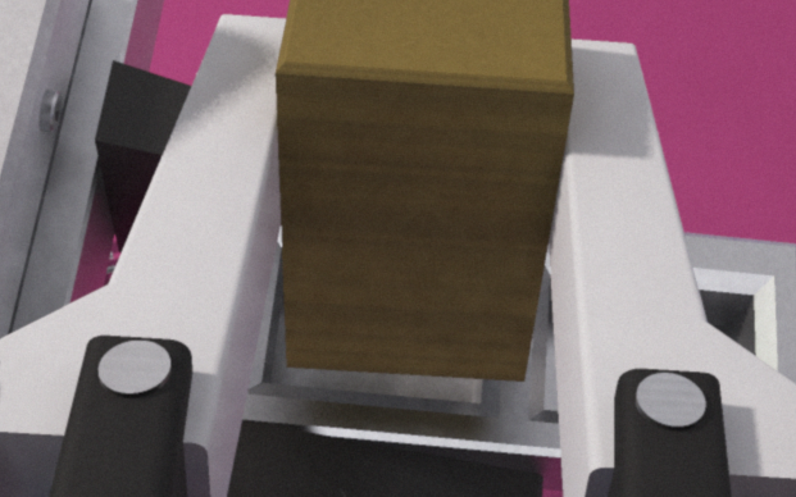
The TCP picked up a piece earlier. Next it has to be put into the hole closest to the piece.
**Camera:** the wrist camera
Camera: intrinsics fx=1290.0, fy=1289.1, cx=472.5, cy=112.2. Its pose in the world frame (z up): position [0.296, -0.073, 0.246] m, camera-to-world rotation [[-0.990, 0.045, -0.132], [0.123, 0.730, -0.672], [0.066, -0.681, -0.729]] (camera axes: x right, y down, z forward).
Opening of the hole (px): [379, 318]
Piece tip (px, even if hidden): [409, 318]
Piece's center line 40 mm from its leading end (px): [429, 33]
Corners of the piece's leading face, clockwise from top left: [310, 261], [516, 274], [516, 379], [294, 366]
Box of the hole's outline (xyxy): [260, 241, 492, 399]
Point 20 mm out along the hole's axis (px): [386, 260]
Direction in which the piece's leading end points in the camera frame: [-0.07, 0.73, 0.68]
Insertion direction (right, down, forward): [-0.10, 0.45, 0.89]
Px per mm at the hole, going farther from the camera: 8.1
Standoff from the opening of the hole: 13 mm
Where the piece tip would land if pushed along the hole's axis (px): [403, 352]
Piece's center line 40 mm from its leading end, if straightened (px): [436, 166]
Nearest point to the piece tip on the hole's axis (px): [383, 281]
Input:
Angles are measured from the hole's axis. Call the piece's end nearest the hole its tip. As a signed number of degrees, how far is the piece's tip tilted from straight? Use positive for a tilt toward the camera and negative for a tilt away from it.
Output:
+20°
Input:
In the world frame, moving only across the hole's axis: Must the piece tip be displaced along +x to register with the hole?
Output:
Yes
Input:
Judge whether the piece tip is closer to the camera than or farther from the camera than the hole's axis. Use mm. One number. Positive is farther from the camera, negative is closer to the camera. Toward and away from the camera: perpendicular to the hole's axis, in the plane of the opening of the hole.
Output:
-4
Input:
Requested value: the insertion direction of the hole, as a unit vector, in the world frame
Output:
[0.00, -0.28, -0.96]
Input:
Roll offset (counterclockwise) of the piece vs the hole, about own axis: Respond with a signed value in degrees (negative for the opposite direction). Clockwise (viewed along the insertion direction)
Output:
1
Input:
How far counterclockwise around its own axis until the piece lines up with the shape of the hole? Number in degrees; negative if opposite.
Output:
-1
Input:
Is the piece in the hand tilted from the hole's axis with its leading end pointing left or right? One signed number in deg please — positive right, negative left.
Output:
3
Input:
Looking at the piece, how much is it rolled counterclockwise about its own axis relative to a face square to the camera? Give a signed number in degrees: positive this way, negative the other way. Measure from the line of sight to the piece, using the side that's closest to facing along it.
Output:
0
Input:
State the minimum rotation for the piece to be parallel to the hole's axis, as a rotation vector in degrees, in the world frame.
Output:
[-20, 1, 0]
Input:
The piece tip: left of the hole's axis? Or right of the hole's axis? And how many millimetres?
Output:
Right, 3 mm
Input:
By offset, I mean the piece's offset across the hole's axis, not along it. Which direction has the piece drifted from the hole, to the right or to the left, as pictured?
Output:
It has drifted to the right.
